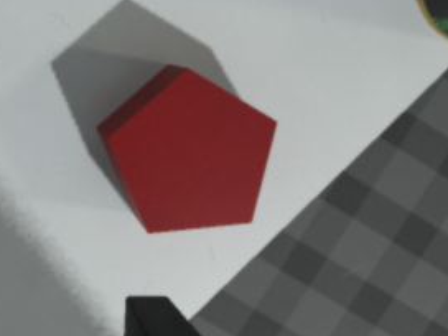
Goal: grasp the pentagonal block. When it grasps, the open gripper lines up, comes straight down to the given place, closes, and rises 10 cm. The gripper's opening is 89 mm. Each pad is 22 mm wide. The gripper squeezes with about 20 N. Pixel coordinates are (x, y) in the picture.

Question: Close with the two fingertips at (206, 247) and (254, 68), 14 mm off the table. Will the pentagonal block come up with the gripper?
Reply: Yes.
